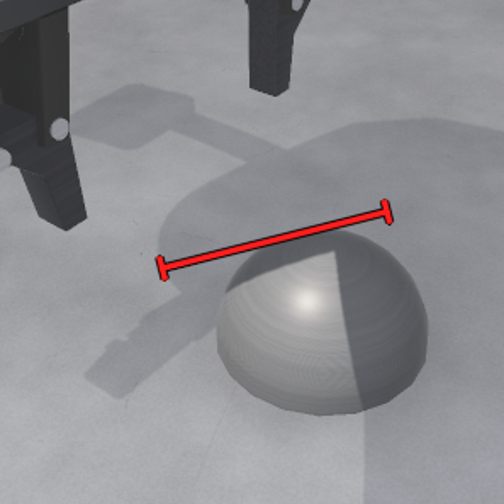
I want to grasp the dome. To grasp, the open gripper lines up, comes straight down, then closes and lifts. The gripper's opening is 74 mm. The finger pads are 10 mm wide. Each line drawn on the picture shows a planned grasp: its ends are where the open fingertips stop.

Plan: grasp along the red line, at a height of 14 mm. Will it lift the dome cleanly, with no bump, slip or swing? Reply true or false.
false
